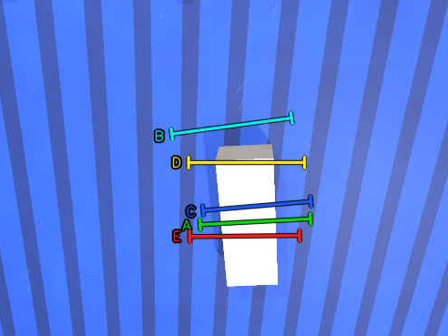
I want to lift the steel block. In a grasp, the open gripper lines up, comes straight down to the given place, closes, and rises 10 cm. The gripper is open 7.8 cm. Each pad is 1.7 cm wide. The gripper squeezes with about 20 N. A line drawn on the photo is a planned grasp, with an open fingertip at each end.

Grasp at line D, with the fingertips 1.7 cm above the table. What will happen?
It swings in the fingers, since they grip too far from its center of mass.
